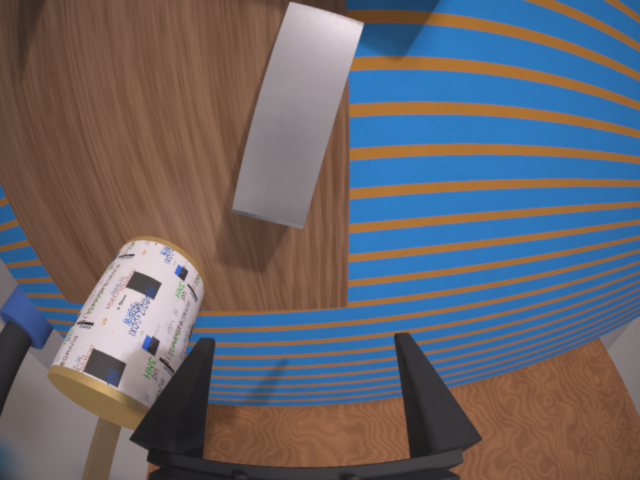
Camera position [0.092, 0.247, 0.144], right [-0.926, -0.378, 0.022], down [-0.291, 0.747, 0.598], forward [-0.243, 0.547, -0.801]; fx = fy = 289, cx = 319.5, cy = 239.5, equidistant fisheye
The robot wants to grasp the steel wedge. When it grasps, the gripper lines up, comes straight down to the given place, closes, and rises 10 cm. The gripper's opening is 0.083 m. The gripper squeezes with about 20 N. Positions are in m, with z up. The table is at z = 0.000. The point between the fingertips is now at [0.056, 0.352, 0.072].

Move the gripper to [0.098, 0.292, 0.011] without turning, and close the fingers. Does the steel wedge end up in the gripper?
Yes

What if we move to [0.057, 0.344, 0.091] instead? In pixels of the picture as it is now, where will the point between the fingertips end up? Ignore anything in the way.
[305, 370]

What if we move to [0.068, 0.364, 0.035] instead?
[276, 292]

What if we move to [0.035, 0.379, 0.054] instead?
[321, 347]

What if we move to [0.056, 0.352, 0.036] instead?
[302, 284]

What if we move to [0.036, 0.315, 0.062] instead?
[378, 283]

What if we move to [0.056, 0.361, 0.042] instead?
[297, 303]

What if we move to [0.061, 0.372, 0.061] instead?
[279, 342]

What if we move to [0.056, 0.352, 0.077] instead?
[302, 351]
